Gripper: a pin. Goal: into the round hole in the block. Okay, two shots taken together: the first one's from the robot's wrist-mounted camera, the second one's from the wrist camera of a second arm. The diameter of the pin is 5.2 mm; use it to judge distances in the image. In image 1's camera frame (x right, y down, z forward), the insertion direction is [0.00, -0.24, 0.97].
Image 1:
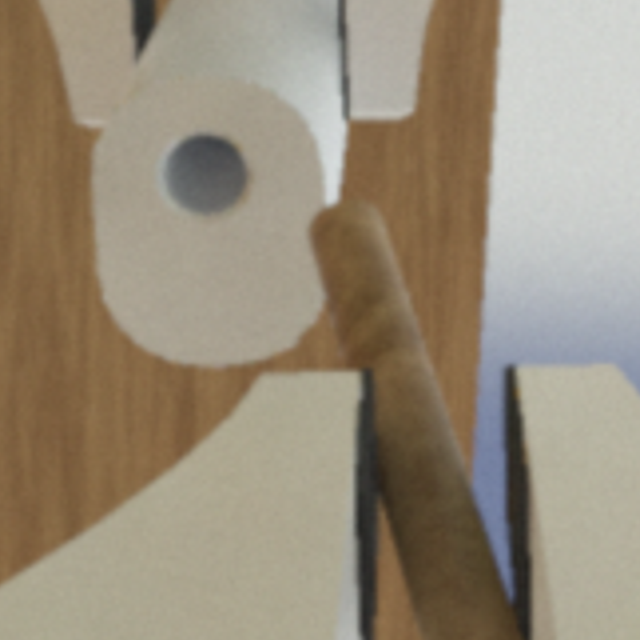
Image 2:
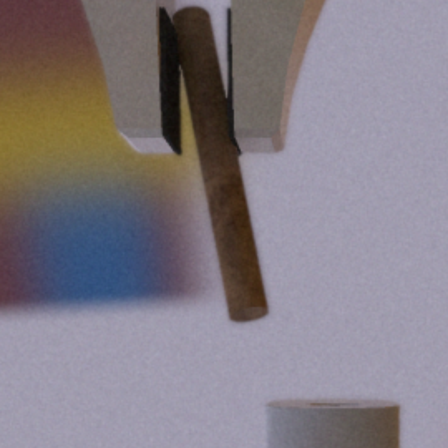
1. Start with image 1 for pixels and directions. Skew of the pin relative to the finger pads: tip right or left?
Left
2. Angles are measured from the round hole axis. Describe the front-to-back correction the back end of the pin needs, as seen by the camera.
Leaning toward the camera
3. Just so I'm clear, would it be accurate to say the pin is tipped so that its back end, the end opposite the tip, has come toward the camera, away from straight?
No
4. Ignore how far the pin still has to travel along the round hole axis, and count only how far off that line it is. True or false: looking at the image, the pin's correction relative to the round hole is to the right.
False
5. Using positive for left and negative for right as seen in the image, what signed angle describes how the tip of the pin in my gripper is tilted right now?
15°
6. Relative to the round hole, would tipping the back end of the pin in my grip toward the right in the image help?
No
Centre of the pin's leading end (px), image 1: (345, 230)
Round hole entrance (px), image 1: (204, 176)
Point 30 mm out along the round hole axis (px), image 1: (152, 337)
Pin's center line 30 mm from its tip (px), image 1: (441, 541)
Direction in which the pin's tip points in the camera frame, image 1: [-0.21, -0.48, 0.85]
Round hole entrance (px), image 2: (334, 404)
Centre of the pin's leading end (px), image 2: (249, 315)
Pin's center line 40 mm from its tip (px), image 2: (193, 29)
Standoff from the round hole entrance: 11.2 mm
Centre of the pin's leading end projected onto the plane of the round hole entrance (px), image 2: (250, 404)
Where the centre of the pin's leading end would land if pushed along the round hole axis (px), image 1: (350, 178)
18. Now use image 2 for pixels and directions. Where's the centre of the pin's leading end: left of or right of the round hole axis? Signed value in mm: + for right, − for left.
-10.7
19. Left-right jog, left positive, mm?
-10.7 mm
